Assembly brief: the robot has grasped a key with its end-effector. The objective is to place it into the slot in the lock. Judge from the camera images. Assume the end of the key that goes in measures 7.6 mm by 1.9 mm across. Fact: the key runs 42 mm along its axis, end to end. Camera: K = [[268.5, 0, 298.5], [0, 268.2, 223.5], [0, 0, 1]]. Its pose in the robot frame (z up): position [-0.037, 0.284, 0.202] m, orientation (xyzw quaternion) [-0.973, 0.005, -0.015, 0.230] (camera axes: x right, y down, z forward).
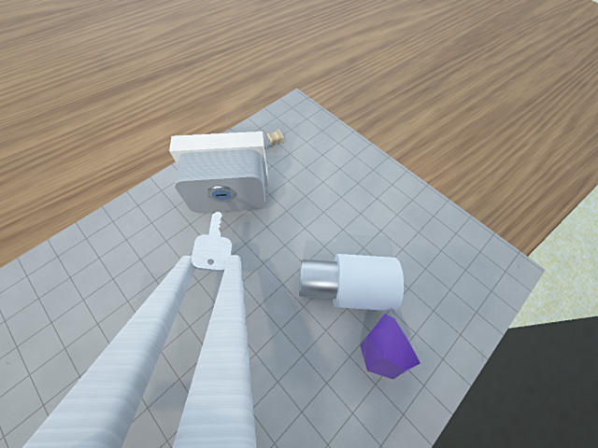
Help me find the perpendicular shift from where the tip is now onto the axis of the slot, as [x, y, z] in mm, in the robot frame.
[-0.4, 0.0, -7.7]
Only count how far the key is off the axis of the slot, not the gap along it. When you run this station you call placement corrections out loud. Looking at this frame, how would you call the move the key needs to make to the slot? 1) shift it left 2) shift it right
2
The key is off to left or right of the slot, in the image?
Left
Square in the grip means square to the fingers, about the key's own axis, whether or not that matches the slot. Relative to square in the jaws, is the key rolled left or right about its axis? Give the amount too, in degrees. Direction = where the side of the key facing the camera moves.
Unclear from this view: somewhere between 2° left and 39° right. A closer look or another angle would help.
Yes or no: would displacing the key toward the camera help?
No
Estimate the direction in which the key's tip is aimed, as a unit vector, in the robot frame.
[0.00, 1.00, -0.08]
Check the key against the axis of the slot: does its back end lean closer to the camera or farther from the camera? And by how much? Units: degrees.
closer, 3°
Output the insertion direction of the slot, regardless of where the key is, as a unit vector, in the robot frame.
[-0.08, 1.00, 0.00]
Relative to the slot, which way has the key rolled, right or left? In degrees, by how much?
Unclear from this view: somewhere between 14° right and 55° right. A closer look or another angle would help.
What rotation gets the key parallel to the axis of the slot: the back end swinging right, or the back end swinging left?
right
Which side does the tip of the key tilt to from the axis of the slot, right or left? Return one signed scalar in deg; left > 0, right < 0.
-6
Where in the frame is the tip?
(218, 212)
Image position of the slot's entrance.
(221, 195)
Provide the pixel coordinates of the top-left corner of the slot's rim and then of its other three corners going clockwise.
(215, 194), (226, 193), (227, 195), (216, 196)
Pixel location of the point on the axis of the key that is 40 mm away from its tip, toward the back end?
(209, 266)
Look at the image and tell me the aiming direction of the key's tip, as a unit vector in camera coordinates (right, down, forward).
[-0.02, -0.85, 0.52]
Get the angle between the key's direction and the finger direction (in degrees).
25°
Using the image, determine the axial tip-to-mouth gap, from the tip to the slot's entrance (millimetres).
19.4 mm
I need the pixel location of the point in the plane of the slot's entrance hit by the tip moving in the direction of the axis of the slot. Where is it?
(219, 189)
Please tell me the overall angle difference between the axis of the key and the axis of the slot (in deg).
7°
